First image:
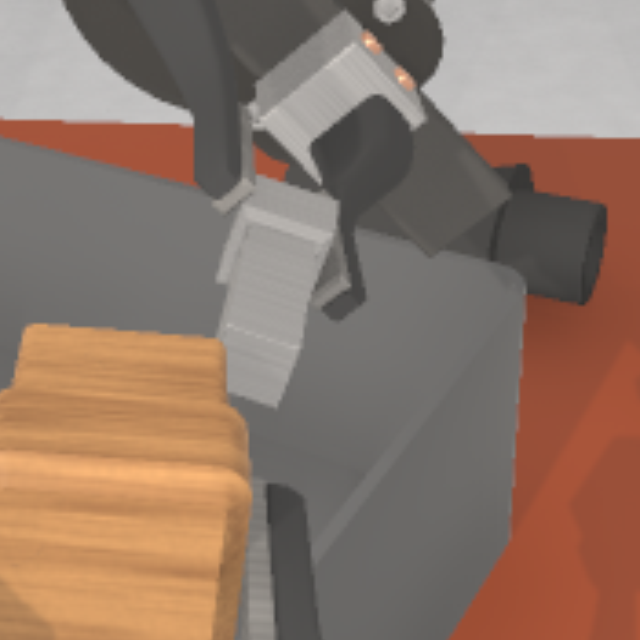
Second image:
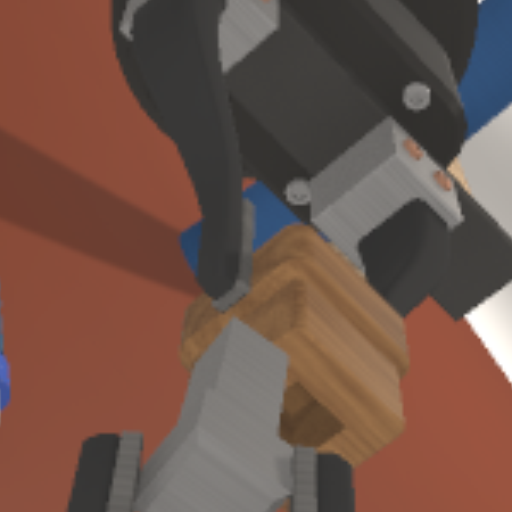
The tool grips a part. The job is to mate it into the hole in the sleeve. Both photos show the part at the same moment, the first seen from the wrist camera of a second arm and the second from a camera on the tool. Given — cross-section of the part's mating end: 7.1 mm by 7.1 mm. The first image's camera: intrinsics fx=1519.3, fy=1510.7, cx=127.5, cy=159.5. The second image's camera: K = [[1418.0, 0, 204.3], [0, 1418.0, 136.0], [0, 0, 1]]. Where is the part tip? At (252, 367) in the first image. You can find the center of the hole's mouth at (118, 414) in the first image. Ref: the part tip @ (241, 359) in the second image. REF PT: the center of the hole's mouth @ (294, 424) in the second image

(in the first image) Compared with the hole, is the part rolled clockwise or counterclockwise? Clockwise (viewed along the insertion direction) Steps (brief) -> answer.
Across its tip, its midline runs from (215, 355) to (288, 379)
Matched to the hole, that would run from (214, 361) to (290, 373)
So it's rolled about 11° counterclockwise
=> counterclockwise

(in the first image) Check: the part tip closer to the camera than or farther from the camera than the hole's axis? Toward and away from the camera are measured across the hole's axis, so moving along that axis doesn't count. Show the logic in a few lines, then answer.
The first image: tip at (252, 367), hole at (118, 414)
The second image: tip at (241, 359), hole at (294, 424)
Let g be the gap along the axis, d the offset away from the first image's camera, and s the offset to the right in the first image
s ≈ 12.1 mm
In the first image it looks 5.3 mm out along the axis: 0.54 g - 0.84 d + 0.07 s = 5.3
In the second image it looks -6.6 mm out along the axis: 0.57 g + 0.5 d - 0.66 s = -6.6
Solving: g = 4.5 mm, d = -2.4 mm
=> closer

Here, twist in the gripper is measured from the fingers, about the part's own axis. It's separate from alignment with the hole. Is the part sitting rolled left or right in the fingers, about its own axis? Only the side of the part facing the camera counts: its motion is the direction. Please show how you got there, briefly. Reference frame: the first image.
Across its tip, its midline runs from (215, 355) to (288, 379)
Square in the fingers, that would run from (226, 340) to (277, 393)
So it's rolled about 32° left
=> left

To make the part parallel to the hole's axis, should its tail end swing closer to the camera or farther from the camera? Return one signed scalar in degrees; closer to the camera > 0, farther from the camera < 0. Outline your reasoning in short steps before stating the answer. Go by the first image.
Tip at (252, 367)
20 mm back along its center line: (273, 263)
If it were straight, that would be at (245, 267)
The difference has a component of 5.6 px closer to the camera
At about 8.53 px/mm, that's 5.6 / 8.53 = 0.7 mm
Its tail end leans asin(0.7 / 20) = 2° that way, so its tip points farther from the camera
=> -2

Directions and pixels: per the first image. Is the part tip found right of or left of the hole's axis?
right

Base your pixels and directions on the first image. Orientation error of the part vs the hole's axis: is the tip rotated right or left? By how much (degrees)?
8 degrees left

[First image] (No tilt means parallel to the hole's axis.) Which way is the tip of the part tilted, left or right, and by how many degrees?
Left, 8 degrees

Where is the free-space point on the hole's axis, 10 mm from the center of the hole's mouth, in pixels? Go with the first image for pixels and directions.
(123, 357)

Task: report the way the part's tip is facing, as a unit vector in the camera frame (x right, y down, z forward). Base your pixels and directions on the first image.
[-0.18, 0.42, -0.89]

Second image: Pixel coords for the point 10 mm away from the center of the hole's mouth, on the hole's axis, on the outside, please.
(294, 480)

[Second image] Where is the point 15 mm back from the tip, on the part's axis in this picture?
(227, 426)

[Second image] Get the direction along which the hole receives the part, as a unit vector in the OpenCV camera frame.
[0.05, -0.39, 0.92]

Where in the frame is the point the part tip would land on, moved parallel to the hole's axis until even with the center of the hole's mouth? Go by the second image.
(243, 336)

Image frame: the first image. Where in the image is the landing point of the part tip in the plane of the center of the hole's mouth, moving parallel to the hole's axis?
(253, 394)

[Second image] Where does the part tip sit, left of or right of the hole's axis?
left

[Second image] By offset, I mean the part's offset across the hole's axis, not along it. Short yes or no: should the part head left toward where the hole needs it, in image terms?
No
